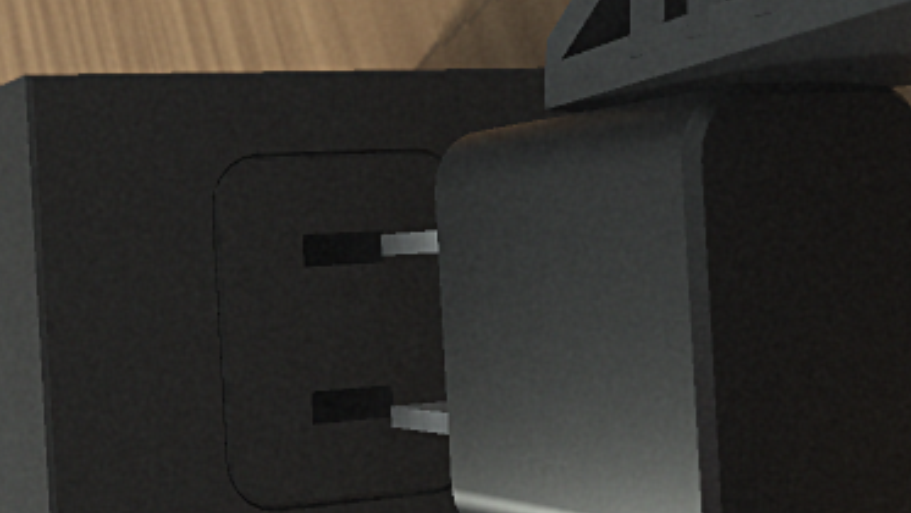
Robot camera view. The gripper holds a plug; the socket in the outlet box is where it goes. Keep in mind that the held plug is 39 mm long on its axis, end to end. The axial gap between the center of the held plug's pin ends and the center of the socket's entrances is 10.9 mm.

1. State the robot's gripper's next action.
It's lined up and straight, so guide it straight in.

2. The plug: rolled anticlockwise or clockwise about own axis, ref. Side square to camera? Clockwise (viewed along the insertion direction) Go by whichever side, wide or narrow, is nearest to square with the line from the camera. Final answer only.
Anticlockwise

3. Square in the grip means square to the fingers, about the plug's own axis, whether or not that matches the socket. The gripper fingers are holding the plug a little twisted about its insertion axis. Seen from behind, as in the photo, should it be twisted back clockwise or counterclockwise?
Clockwise

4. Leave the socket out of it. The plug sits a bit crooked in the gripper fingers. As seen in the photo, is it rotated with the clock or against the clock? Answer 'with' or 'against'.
against

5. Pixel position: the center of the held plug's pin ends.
(420, 328)

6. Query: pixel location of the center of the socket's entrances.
(348, 326)

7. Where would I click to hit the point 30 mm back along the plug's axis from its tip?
(704, 334)

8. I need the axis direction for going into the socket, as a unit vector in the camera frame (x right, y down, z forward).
[-0.32, 0.02, 0.95]

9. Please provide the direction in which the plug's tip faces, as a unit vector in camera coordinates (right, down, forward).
[-0.32, 0.02, 0.95]

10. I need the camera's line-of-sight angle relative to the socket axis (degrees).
29 degrees

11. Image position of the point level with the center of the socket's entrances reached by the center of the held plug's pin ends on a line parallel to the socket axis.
(348, 326)
